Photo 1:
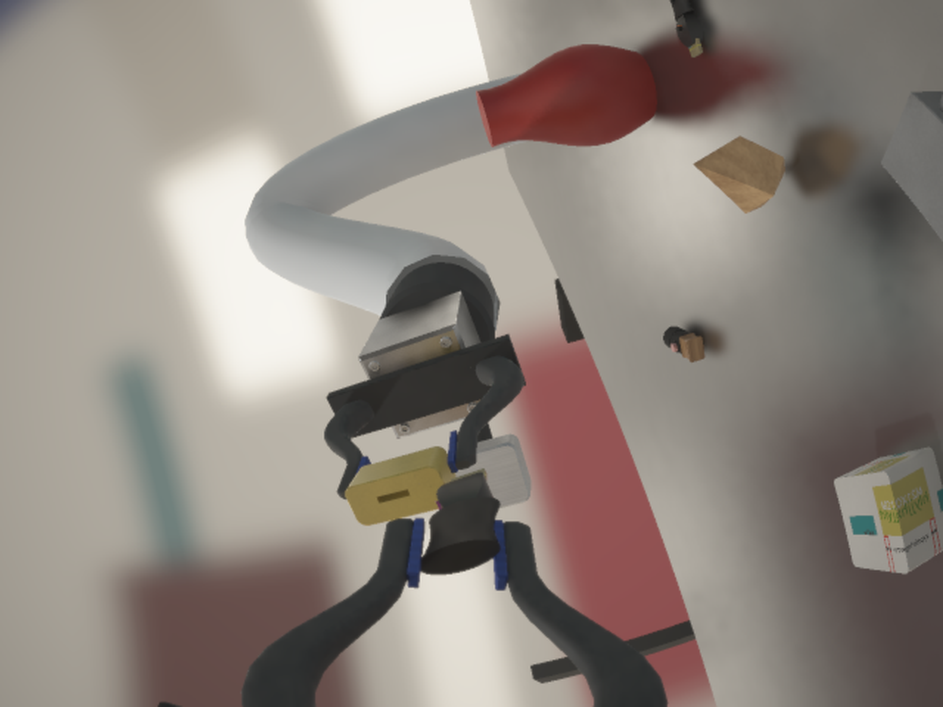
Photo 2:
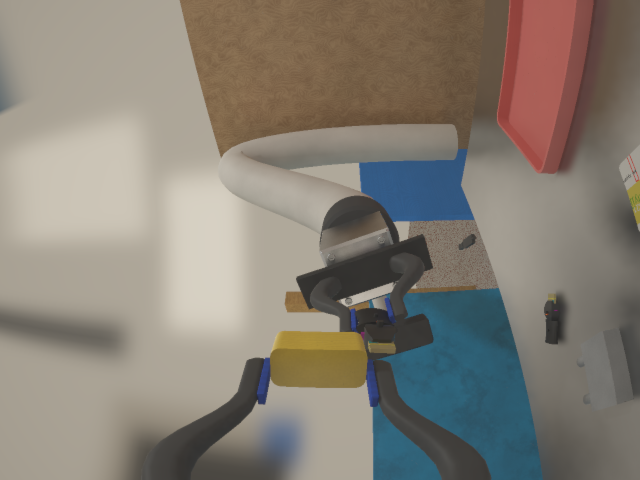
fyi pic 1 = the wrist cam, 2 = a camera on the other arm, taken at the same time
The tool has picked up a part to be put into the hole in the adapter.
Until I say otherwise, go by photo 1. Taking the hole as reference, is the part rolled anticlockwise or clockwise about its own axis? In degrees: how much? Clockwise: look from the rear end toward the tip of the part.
anticlockwise, 2 degrees

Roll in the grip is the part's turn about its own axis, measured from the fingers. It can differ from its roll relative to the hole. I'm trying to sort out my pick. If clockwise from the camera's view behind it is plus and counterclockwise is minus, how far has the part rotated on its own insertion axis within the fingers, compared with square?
-24°

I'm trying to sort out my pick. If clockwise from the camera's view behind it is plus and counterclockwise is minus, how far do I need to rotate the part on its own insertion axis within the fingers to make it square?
24°

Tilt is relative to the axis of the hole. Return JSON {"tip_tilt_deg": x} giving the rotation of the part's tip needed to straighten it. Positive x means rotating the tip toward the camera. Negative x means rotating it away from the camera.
{"tip_tilt_deg": 2}

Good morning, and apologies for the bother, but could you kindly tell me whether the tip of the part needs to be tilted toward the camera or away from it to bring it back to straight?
Toward

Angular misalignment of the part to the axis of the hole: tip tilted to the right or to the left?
left

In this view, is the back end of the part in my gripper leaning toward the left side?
No

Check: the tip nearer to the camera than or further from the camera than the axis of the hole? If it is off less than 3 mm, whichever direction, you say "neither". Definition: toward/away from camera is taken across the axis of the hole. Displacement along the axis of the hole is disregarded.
nearer

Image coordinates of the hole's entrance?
[393, 496]

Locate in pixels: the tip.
[469, 476]

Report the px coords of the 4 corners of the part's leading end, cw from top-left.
[452, 478], [483, 468], [486, 473], [454, 484]

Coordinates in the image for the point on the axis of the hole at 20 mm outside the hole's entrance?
[377, 529]

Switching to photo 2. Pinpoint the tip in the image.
[382, 351]

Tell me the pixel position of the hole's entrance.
[316, 351]

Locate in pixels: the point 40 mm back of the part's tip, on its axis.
[373, 316]

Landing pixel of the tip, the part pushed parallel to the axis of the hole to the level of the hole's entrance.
[384, 355]

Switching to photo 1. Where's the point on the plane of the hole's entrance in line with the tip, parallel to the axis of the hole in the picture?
[470, 470]

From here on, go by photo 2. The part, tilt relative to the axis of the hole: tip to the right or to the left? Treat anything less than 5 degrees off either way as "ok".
ok

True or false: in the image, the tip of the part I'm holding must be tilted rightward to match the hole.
True

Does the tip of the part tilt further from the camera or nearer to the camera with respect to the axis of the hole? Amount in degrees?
nearer, 1 degree
